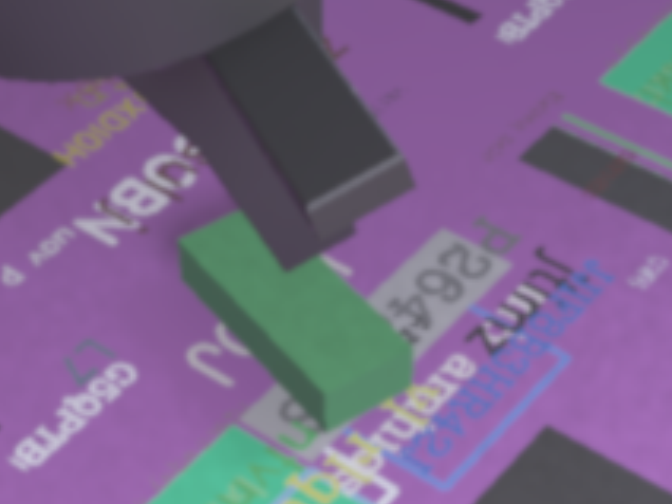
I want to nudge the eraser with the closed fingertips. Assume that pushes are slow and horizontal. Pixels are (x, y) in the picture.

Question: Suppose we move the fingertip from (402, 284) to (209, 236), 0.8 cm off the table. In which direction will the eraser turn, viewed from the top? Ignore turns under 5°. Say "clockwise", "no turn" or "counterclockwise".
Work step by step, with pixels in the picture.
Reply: In the picture, it goes mostly left.
The center of mass is at (292, 312). Projected to the push's height, it's at (292, 306).
The push's line passes above the center of mass.
Pushing left, above the center of mass, turns it counterclockwise.
Answer: counterclockwise
